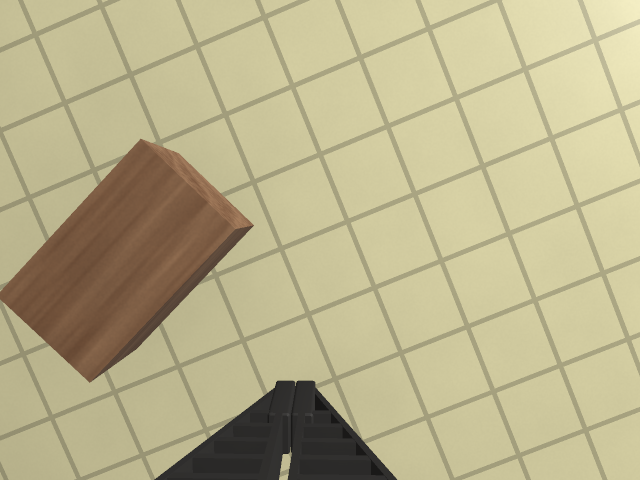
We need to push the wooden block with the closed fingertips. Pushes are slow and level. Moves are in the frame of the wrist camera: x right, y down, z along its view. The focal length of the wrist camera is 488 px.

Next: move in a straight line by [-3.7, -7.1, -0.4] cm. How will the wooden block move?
It slides, and turns counterclockwise by about 50° (seen from above).
